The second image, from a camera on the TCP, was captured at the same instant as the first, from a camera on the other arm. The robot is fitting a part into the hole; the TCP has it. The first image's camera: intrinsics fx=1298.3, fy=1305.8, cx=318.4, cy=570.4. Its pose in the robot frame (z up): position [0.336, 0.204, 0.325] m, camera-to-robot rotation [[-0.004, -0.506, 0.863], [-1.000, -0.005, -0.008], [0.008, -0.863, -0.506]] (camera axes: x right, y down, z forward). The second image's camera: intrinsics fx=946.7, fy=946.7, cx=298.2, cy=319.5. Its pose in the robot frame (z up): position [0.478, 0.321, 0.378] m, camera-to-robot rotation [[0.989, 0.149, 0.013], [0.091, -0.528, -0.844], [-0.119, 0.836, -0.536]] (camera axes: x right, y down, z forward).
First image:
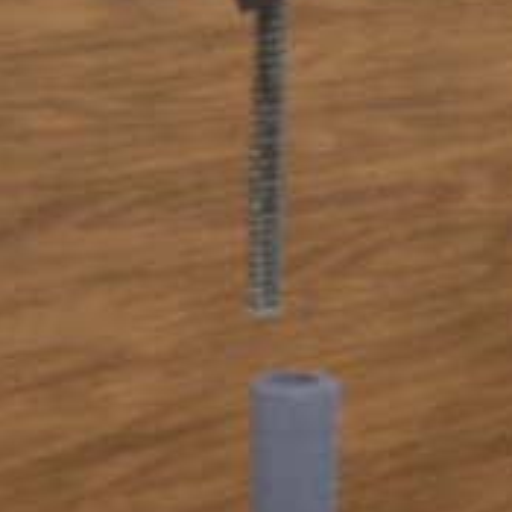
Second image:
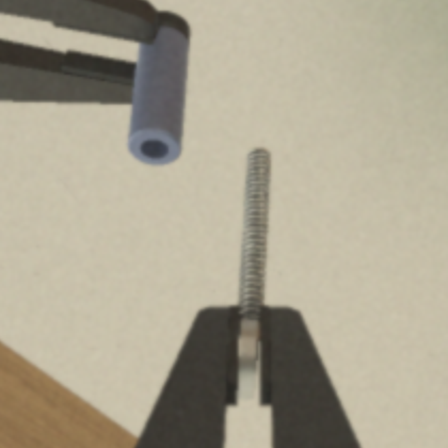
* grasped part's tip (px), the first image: (262, 311)
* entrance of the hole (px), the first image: (293, 379)
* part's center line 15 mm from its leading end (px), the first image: (266, 166)
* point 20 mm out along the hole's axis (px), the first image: (295, 161)
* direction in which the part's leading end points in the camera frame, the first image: [-0.04, 0.91, 0.42]
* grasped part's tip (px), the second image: (259, 154)
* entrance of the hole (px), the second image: (154, 149)
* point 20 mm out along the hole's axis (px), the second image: (144, 251)
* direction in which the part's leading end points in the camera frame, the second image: [0.02, -0.86, 0.50]
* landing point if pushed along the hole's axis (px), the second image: (259, 140)
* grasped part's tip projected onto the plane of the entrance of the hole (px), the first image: (262, 338)

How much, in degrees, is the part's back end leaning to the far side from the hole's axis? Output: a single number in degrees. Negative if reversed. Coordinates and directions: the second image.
1

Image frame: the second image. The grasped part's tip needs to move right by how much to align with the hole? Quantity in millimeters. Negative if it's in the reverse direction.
-16.5

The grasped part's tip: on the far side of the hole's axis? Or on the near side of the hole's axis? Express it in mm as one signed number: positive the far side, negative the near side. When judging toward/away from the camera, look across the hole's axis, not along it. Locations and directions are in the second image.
-4.0

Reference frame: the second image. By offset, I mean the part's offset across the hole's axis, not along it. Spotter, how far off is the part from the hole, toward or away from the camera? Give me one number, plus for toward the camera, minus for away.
+4.0 mm
